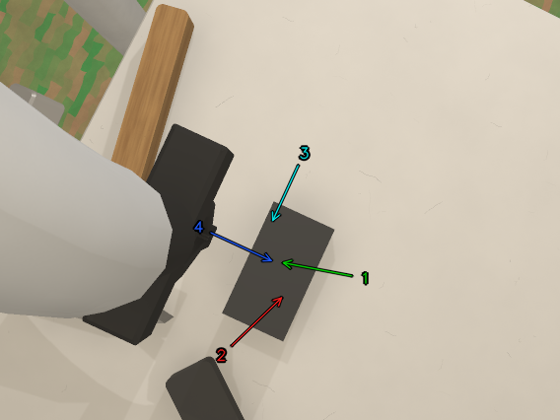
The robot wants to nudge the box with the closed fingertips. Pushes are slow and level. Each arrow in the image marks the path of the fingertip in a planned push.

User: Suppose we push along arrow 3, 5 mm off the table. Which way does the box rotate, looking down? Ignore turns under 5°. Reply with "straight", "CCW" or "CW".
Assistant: CCW
